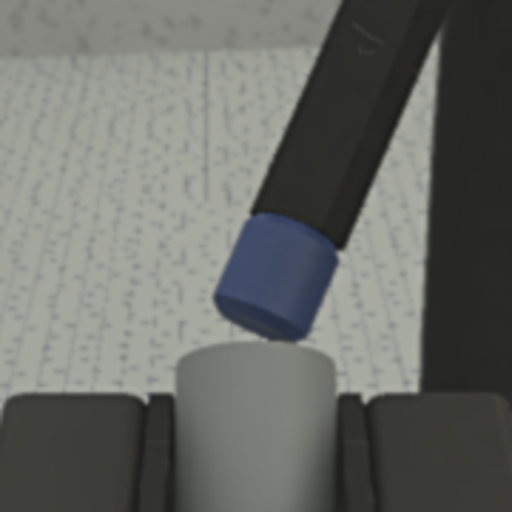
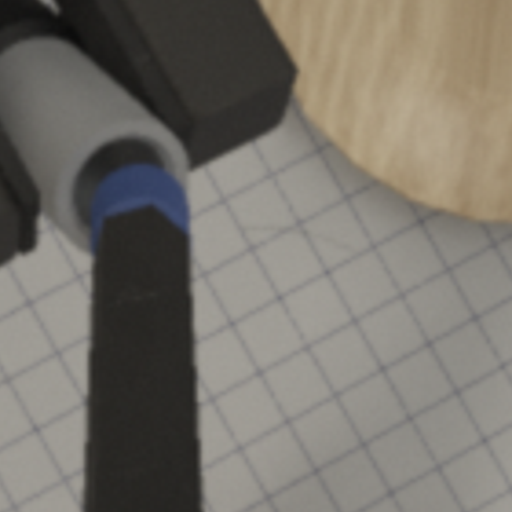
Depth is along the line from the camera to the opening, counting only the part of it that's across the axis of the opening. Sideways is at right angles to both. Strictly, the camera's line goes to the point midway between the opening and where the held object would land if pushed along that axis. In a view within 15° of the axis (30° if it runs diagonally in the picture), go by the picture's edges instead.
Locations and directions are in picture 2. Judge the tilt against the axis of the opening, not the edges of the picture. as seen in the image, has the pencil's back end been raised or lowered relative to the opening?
it's been lowered.
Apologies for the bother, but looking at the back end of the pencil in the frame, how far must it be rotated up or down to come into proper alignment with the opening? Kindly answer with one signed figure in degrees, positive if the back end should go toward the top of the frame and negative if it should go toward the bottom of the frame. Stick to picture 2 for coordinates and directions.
+17°
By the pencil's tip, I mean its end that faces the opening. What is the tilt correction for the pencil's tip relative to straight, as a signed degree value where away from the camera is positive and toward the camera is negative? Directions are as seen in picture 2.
-19°
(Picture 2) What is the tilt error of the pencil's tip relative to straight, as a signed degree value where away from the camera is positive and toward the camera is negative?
+19°
